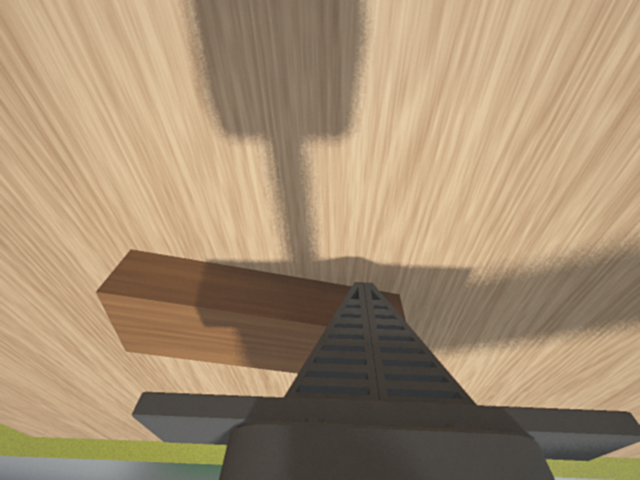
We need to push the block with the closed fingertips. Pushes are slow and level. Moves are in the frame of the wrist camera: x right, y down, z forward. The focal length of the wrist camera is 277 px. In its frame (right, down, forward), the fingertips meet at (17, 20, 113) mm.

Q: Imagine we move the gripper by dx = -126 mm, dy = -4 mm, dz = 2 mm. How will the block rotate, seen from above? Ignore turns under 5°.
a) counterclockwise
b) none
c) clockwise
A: b

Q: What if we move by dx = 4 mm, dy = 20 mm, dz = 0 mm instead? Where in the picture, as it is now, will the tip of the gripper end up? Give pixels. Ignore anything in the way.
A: (372, 338)

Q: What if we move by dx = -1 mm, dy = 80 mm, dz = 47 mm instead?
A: (348, 413)
